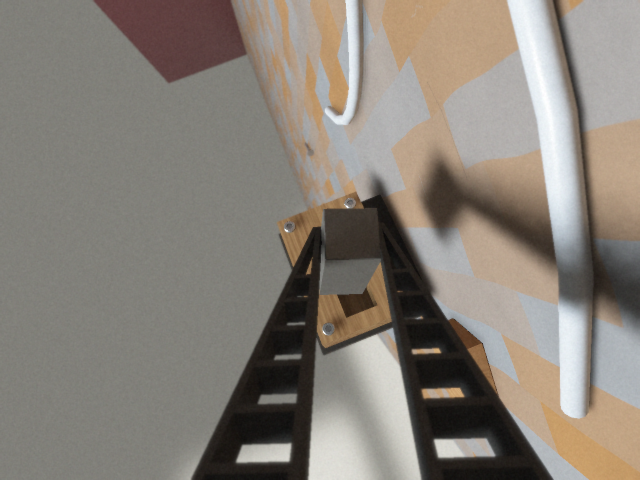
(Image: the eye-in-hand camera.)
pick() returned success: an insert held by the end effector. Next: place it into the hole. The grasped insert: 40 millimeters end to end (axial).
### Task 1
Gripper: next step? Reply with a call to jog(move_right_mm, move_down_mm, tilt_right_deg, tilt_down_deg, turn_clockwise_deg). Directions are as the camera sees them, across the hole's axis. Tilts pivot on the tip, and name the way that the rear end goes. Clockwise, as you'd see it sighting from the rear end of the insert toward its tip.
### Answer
jog(5.6, -0.5, -7, 3, -19)
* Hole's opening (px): [355, 295]
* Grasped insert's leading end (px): [339, 274]
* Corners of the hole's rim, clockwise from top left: [333, 286], [364, 274], [377, 305], [346, 317]
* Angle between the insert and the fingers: 50°
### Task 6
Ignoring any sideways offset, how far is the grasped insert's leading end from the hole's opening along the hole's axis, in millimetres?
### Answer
Hard to tell when looking along the axis: roughly 37 to 58 mm. A look from the side would settle it.
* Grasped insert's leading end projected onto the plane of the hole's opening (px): [343, 297]
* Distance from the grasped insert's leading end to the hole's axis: 5.6 mm
